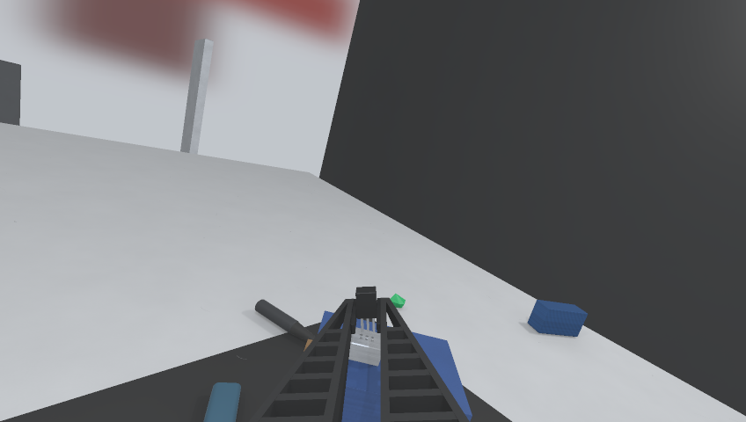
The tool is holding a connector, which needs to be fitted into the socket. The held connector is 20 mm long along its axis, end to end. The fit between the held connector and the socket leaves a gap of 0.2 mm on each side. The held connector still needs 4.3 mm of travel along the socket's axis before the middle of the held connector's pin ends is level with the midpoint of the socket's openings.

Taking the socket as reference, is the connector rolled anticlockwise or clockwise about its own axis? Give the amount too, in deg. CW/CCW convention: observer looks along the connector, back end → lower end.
Unclear from this view: somewhere between 25 degrees clockwise and 7 degrees anticlockwise. I'd look again from closer, or from another side.

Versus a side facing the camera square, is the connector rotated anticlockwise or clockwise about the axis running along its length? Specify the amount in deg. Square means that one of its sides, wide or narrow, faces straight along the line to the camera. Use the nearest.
Can't tell exactly from this view: somewhere between 12 degrees clockwise and 19 degrees anticlockwise. I'd look again from closer, or from another side.

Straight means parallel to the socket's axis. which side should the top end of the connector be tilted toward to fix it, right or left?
right

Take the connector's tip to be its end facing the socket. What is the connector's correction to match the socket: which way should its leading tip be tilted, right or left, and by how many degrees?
Left, 17 degrees

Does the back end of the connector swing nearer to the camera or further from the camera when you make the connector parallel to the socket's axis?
further

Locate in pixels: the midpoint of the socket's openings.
(366, 337)

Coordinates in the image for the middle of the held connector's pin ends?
(368, 329)

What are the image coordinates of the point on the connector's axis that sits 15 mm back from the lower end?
(366, 299)

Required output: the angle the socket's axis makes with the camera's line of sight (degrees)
58 degrees

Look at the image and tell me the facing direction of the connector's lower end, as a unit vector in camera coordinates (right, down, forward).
[0.04, 0.96, 0.27]

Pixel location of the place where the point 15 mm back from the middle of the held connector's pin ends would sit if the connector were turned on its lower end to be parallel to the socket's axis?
(377, 299)

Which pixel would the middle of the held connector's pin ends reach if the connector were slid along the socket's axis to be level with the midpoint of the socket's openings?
(365, 337)

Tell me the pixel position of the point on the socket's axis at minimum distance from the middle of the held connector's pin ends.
(369, 329)
